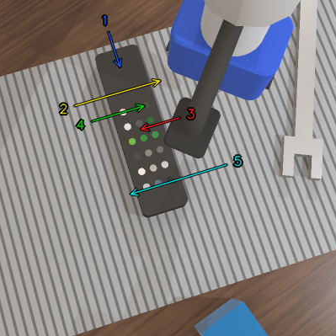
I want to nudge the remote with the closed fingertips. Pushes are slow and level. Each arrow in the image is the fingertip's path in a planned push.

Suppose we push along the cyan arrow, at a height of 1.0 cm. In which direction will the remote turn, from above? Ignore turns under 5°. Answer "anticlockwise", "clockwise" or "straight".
clockwise
